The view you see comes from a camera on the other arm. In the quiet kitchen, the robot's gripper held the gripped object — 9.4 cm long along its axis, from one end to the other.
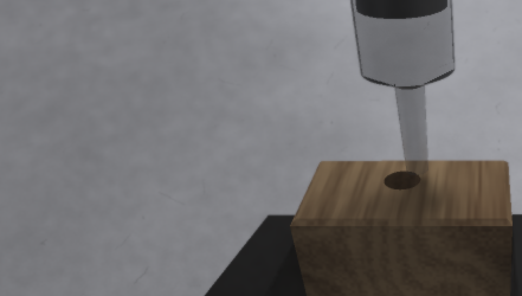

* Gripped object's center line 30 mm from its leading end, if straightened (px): (406, 28)
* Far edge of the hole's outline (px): (401, 171)
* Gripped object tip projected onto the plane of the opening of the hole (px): (418, 178)
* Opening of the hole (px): (402, 180)

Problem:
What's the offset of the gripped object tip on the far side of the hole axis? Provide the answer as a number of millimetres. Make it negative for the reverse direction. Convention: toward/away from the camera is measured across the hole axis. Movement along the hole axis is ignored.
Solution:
0
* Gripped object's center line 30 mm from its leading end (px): (404, 28)
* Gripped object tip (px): (417, 169)
